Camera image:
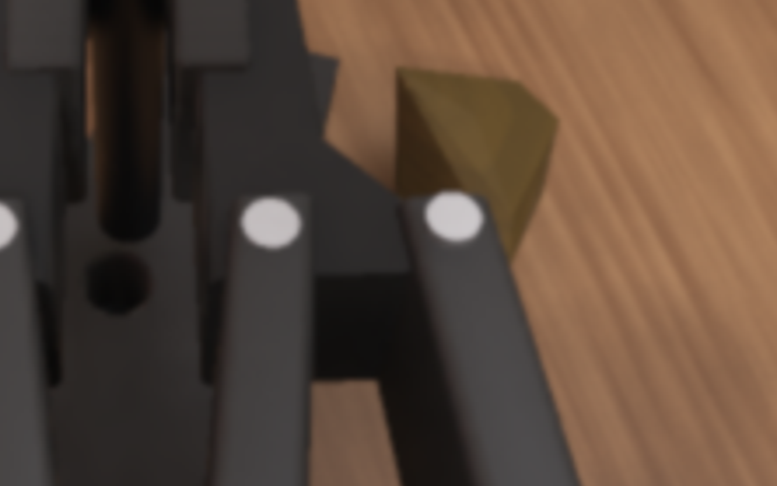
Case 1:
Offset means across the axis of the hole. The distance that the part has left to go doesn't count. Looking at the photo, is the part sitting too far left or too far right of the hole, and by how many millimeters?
Too far right, 1.5 mm
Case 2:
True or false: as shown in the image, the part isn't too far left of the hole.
True
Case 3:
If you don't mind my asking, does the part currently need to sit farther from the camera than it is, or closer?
closer
